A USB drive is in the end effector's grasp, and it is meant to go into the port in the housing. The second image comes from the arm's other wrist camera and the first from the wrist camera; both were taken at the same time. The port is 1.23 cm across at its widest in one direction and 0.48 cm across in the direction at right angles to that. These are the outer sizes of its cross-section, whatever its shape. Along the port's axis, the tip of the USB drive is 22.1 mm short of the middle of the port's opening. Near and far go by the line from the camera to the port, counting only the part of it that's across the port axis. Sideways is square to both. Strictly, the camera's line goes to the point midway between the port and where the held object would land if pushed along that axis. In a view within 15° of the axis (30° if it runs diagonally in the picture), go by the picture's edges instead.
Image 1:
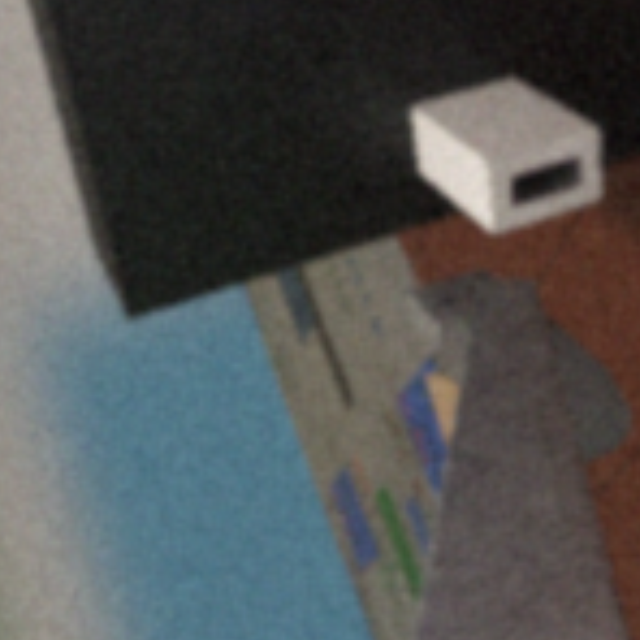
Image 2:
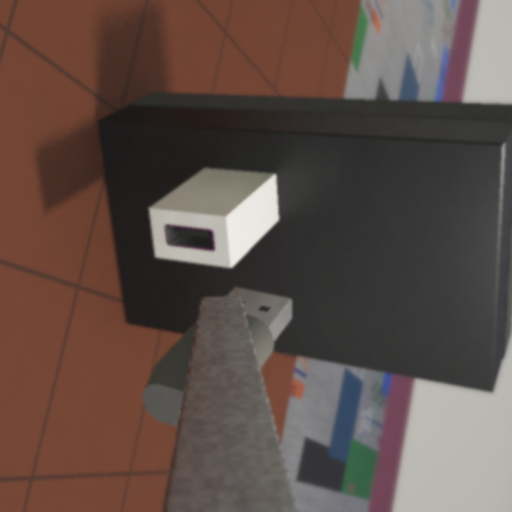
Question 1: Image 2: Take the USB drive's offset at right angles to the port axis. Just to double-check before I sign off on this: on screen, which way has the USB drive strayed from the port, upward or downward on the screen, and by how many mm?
Downward, 21 mm

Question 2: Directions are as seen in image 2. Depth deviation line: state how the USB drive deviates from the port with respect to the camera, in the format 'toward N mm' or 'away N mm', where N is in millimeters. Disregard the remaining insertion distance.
toward 19 mm

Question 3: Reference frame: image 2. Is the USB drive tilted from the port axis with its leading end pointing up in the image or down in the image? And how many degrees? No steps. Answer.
0 degrees

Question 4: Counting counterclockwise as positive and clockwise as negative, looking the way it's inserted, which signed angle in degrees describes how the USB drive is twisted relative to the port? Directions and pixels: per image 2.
-3°

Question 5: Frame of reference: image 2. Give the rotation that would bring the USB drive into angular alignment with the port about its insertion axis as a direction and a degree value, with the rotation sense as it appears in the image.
anticlockwise 3 deg
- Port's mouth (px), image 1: (546, 181)
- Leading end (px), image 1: (446, 292)
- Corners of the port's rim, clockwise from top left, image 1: (511, 178), (578, 157), (579, 183), (514, 205)
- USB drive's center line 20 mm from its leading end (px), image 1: (517, 364)
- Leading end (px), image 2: (263, 302)
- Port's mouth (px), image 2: (189, 237)
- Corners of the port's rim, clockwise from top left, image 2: (165, 225), (212, 231), (213, 249), (168, 243)
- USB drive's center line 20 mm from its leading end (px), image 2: (218, 355)
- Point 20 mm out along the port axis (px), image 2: (145, 275)
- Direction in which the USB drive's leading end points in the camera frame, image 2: [0.45, -0.37, 0.81]
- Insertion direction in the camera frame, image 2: [0.45, -0.37, 0.81]
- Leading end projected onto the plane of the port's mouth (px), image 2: (303, 255)
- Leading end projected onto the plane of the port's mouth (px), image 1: (384, 228)
